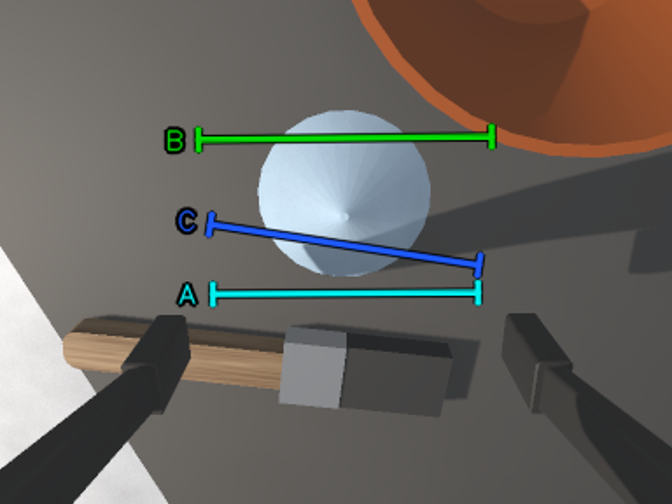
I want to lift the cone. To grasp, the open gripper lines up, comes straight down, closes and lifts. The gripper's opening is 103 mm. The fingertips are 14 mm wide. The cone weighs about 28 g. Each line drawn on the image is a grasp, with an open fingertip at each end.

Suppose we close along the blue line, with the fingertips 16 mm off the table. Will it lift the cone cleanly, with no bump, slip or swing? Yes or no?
No
